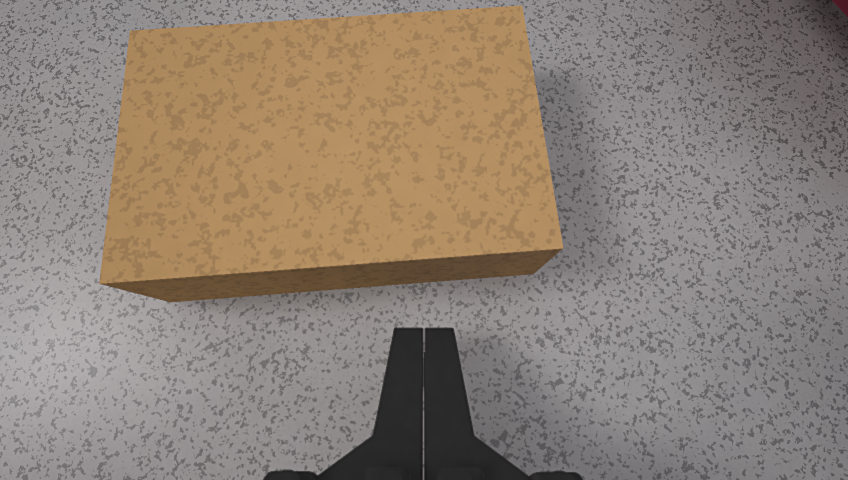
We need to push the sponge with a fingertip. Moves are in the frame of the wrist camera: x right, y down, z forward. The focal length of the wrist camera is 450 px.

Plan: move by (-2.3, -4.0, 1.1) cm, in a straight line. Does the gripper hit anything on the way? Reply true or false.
true

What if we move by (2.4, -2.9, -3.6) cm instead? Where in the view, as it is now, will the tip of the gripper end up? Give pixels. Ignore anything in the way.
(586, 215)

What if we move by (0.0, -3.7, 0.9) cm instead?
(423, 191)

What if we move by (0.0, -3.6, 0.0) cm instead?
(423, 191)

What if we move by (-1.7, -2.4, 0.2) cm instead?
(352, 243)
